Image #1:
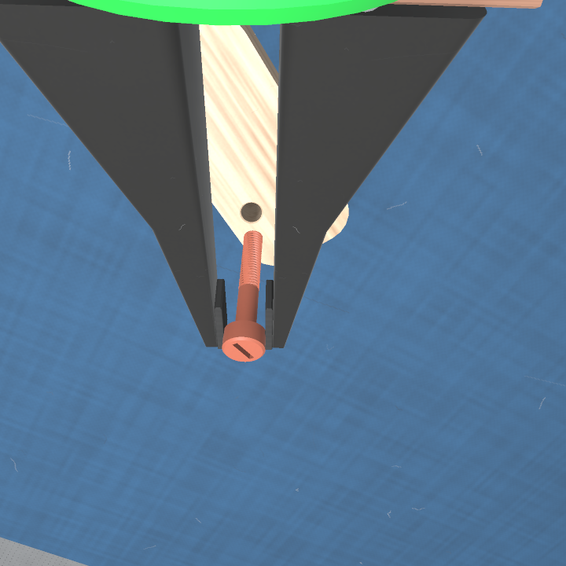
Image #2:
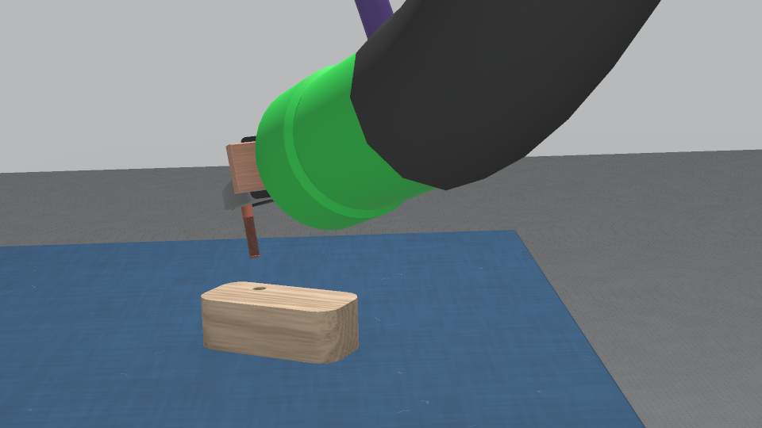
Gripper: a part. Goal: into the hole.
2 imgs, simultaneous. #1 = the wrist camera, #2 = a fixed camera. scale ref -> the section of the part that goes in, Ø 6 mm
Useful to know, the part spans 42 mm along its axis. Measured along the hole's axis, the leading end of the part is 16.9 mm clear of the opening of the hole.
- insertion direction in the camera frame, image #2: [0.03, 0.98, 0.20]
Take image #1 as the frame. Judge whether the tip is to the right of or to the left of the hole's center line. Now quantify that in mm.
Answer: 1 mm right
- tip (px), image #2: [255, 257]
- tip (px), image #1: [253, 236]
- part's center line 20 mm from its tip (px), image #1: [249, 286]
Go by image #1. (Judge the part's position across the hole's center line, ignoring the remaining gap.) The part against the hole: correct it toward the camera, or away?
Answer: toward the camera
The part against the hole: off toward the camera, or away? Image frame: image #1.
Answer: away
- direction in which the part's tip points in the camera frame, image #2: [0.18, 0.98, -0.12]
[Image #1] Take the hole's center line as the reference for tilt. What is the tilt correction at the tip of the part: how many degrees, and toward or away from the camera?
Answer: 21° away from the camera
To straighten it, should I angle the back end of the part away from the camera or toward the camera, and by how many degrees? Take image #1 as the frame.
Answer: Toward the camera, 21 degrees
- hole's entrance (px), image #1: [251, 212]
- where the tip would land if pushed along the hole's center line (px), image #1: [255, 215]
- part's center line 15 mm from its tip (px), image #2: [250, 229]
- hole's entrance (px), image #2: [259, 288]
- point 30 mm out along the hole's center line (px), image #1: [247, 252]
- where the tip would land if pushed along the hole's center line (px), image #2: [256, 288]
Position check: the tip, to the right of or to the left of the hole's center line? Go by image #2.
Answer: left
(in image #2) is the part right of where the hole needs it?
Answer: no
